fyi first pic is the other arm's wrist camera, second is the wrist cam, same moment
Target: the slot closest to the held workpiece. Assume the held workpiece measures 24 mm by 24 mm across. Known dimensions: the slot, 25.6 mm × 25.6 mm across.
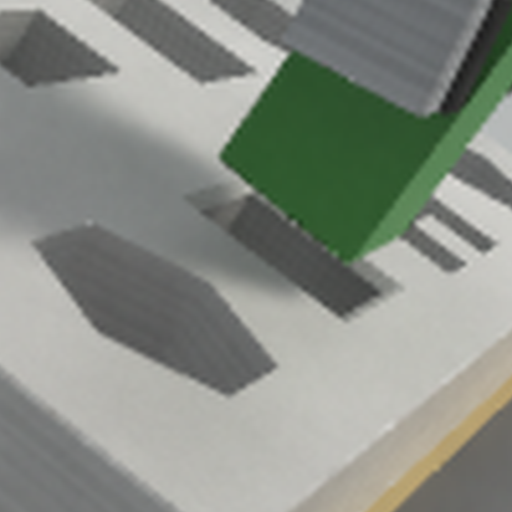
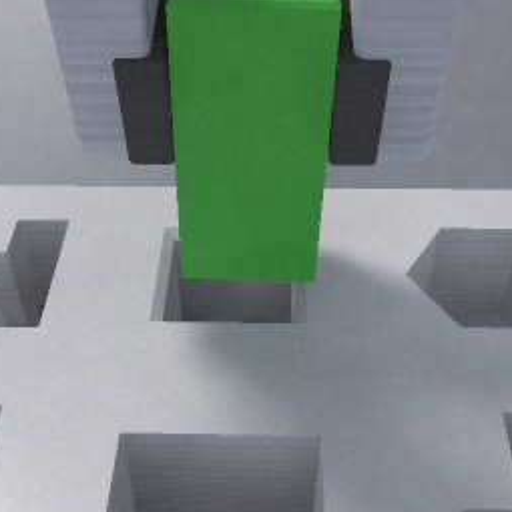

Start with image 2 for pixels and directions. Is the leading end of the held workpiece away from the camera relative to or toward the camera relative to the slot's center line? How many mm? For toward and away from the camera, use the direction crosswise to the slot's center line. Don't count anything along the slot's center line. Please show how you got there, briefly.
Image 2: tip at [249, 244], slot at [231, 272]
Image 1: tip at [309, 200], slot at [296, 244]
Let g be the gap along the axis, d the offset away from image 2's camera, and s the offset to the right in image 2
s ≈ 3.8 mm
In image 2 it looks 5.0 mm out along the axis: 0.78 g + 0.63 d - 0.01 s = 5.0
In image 1 it looks -1.9 mm across the axis (right is positive): 0.99 d - 0.14 s = -1.9
Solving: g = 7.6 mm, d = -1.4 mm
So: toward, 1.4 mm
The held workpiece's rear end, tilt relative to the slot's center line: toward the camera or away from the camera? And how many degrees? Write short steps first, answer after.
Tip at [249, 244]
30 mm back along its center line: [253, 88]
If it were straight, that would be at [248, 92]
The difference has a component of 3.8 px away from the camera
At about 3.05 px/mm, that's 3.8 / 3.05 = 1.2 mm
Its rear end leans asin(1.2 / 30) = 2° that way, so its tip points toward the camera
So: away, 2 deg
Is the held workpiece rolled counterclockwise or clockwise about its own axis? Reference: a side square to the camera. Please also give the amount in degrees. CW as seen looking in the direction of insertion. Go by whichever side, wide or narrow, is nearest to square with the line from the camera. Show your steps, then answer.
Across its tip, its midline runs from [191, 242] to [308, 246]
Square to the camera, that would run from [191, 243] to [308, 245]
So it's rolled about 1° clockwise
So: clockwise, 1 deg
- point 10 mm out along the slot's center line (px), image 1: [333, 189]
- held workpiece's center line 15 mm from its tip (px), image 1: [368, 119]
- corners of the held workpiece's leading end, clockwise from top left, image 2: [195, 210], [307, 213], [310, 282], [186, 278]
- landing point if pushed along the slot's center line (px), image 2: [250, 276]
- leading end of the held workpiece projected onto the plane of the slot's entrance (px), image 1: [281, 243]
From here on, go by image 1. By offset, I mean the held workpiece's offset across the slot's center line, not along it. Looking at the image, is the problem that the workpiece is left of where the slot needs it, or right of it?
It's left of it.
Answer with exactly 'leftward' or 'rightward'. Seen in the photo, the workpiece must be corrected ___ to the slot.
rightward
